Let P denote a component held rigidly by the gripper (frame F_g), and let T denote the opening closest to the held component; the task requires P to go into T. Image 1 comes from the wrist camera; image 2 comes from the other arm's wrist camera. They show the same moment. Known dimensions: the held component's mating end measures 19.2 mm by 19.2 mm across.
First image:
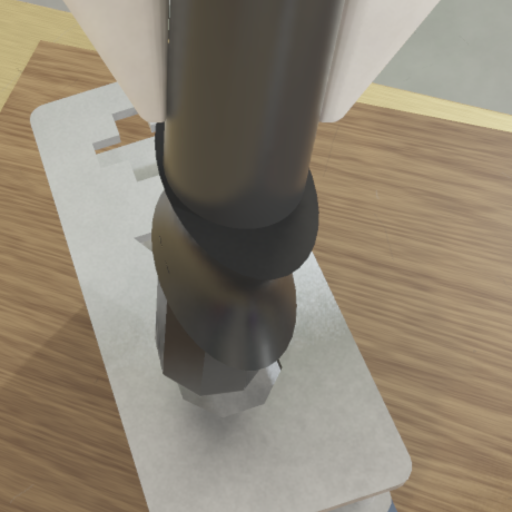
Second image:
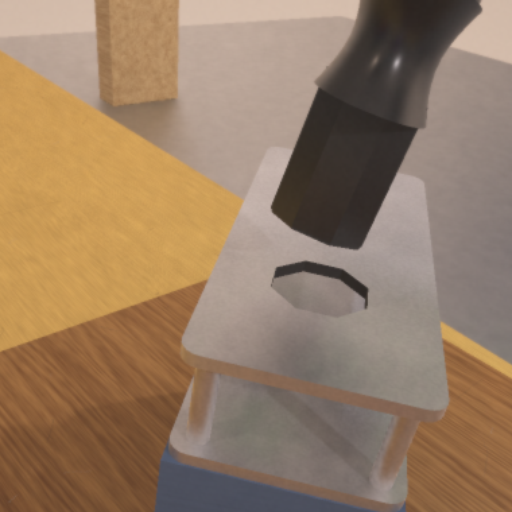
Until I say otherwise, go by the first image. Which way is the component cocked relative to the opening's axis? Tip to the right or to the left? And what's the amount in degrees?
left, 7°
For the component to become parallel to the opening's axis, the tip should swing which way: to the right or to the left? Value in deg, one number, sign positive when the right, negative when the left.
7
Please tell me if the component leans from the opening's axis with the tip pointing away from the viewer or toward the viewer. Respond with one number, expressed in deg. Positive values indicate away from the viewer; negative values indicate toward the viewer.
-13
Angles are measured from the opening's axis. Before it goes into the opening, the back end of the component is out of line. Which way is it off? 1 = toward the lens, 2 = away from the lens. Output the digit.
2
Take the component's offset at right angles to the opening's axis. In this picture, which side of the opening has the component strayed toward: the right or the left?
It has strayed toward the left.
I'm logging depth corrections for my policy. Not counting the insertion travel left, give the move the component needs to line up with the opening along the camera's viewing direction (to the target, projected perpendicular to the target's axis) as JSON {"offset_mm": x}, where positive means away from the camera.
{"offset_mm": 4}
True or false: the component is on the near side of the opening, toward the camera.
True
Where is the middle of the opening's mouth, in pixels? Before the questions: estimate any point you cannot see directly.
[225, 364]
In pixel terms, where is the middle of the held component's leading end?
[209, 353]
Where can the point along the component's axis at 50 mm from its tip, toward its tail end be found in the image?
[236, 138]
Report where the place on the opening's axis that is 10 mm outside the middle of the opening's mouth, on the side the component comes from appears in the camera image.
[224, 343]
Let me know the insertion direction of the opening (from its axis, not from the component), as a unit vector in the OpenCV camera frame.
[0.12, 0.47, 0.87]
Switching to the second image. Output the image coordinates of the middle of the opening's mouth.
[320, 287]
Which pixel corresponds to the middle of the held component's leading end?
[316, 226]
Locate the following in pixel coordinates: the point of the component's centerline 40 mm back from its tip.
[408, 17]
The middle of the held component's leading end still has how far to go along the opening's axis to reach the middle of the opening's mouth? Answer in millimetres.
15 mm
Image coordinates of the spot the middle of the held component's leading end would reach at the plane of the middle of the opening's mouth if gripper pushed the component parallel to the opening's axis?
[301, 290]
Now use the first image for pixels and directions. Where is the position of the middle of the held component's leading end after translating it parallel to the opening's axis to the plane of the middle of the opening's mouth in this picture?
[212, 383]
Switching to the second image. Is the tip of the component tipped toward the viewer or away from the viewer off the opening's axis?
toward
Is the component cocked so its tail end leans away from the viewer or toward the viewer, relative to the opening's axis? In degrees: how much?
away, 11°
